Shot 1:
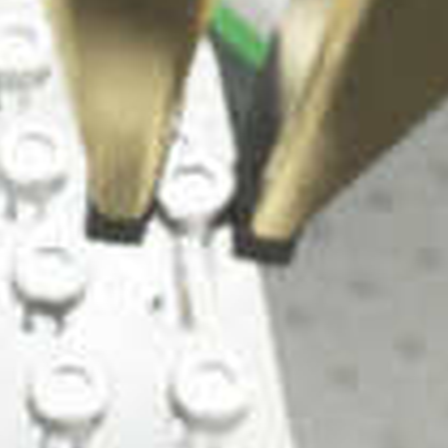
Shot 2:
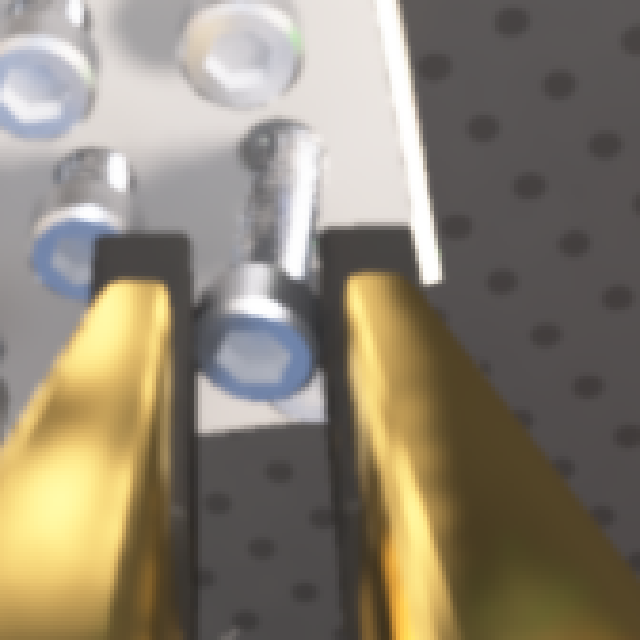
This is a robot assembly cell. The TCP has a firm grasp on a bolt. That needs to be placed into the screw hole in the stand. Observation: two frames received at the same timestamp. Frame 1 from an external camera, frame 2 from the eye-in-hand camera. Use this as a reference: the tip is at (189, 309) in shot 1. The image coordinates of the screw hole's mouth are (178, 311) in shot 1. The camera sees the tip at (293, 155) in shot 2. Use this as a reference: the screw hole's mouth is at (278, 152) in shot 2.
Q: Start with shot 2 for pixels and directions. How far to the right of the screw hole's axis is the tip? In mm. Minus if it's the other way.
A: 1.6
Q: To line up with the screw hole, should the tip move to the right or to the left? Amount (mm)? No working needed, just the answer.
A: Left, 1.6 mm
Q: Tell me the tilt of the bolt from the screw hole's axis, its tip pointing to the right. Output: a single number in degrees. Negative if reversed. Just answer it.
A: 8
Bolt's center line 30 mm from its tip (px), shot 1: (192, 192)
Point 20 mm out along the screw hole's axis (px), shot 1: (197, 235)
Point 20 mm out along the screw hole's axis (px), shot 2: (280, 268)
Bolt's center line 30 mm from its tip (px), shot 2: (257, 337)
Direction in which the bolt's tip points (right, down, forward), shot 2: [0.19, -0.47, 0.86]
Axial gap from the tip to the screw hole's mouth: 0.6 mm
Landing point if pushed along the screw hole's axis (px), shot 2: (293, 152)
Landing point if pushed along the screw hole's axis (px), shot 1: (188, 311)
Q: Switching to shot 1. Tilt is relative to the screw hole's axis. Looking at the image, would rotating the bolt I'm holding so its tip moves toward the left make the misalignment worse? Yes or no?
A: No
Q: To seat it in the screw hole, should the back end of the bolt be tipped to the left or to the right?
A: right
